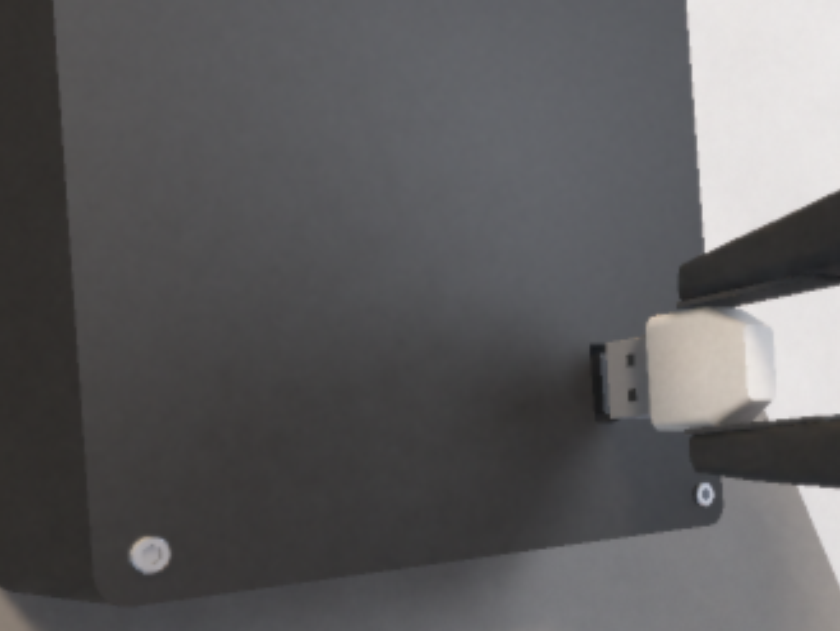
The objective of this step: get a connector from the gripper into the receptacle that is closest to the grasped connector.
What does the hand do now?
It's lined up and straight, so push it straight in.
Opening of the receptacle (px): [604, 382]
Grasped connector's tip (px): [618, 381]
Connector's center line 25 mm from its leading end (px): [734, 365]
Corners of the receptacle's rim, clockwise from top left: [589, 342], [613, 343], [619, 421], [595, 422]
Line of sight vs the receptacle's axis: 41°
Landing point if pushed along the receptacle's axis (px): [605, 383]
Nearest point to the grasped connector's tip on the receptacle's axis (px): [617, 380]
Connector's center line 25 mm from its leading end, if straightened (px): [734, 363]
